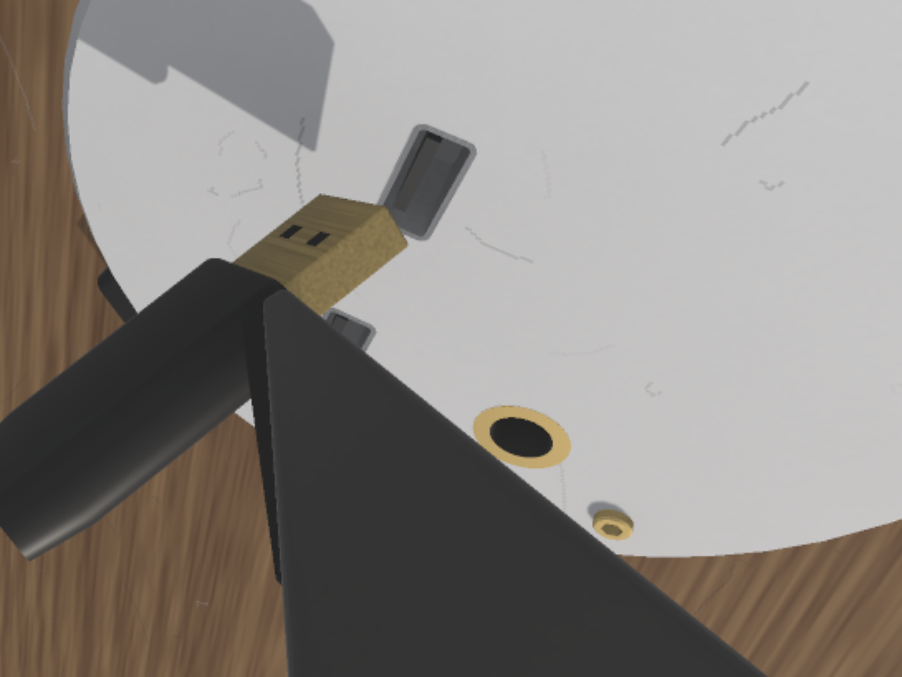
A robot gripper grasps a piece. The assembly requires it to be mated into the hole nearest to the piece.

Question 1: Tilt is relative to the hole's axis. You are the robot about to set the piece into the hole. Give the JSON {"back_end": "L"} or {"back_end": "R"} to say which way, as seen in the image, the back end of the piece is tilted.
{"back_end": "L"}
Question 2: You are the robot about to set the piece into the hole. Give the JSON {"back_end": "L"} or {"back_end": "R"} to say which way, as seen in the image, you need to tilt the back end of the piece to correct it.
{"back_end": "R"}
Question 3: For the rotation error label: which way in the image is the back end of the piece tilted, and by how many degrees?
Left, 26°
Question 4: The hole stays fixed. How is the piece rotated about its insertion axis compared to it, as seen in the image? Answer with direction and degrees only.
clockwise 39 degrees
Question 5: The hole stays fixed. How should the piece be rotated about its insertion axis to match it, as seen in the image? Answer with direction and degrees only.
counterclockwise 39 degrees
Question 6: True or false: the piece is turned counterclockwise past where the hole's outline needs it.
False
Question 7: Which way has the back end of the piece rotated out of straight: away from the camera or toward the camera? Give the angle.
Away from the camera, 23°
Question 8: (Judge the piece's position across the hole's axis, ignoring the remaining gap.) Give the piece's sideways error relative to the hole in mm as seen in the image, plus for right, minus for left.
-4 mm
